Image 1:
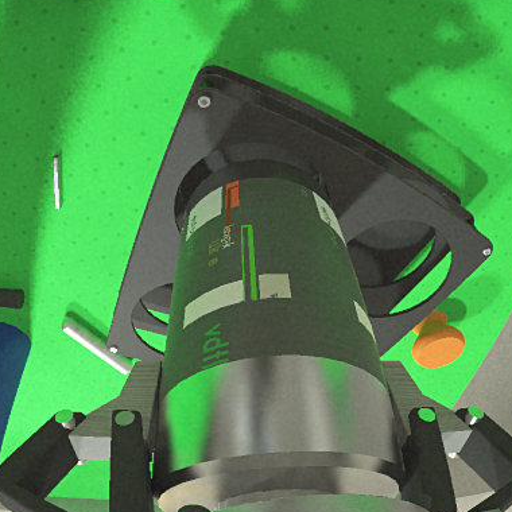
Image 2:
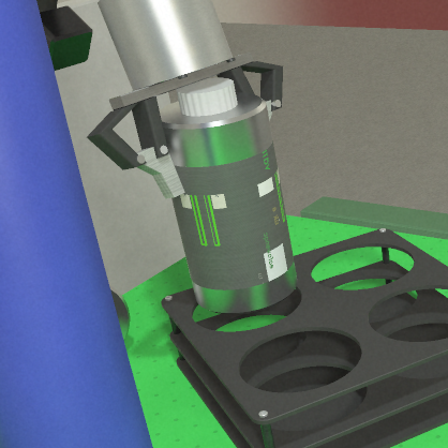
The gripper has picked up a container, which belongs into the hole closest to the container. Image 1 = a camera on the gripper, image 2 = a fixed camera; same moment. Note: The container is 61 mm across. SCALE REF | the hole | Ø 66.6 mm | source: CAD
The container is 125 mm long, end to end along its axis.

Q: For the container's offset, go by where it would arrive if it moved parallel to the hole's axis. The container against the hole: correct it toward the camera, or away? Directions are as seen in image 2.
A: toward the camera
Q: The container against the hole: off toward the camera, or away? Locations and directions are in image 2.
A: away
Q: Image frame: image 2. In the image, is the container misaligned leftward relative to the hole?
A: No
